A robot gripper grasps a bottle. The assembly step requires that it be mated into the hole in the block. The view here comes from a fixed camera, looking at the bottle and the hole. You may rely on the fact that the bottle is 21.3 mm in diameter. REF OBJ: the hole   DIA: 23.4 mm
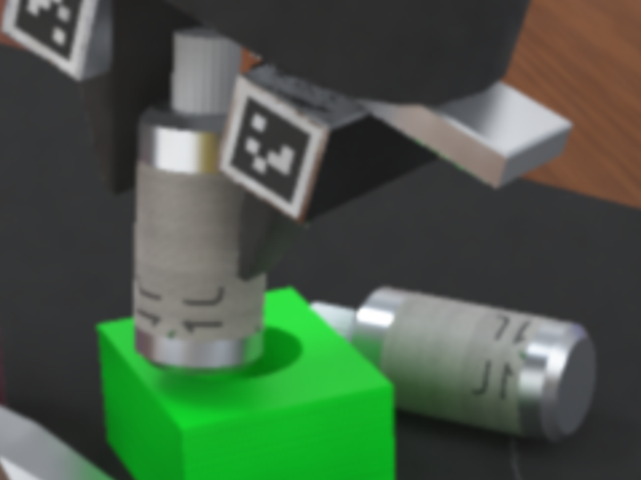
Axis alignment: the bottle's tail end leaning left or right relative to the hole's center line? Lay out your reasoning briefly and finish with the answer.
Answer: Lower end at (197, 359)
50 mm back along its center line: (207, 60)
If it were straight, that would be at (179, 69)
The difference has a component of 28.7 px right
At about 6.35 px/mm, that's 28.7 / 6.35 = 4.5 mm
Its tail end leans asin(4.5 / 50) = 5° that way, so its lower end points left
Answer: Right

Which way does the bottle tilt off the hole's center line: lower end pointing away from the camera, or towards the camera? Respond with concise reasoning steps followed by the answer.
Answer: If it were straight, the bottle would be seen about 65° from end-on
It's seen about 73° from end-on
Its tail end leans 73 - 65 = 8° away from the camera, so its lower end points towards the camera
Answer: Towards

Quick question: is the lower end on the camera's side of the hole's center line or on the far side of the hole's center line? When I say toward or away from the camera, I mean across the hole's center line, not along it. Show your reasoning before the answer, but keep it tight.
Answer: Lower end at (197, 359), hole at (235, 351)
Gap along the axis ≈ 3.5 mm
Pushed straight in, it lands at (199, 378)
Its miss has a component of 25.7 px towards the camera
Scale that way ≈ 2.49 px/mm
Offset = 25.7 / 2.49 = 10.3 mm
Answer: Camera's side

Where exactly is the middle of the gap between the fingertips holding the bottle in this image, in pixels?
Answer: (186, 231)

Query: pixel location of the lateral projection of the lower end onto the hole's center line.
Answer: (234, 332)
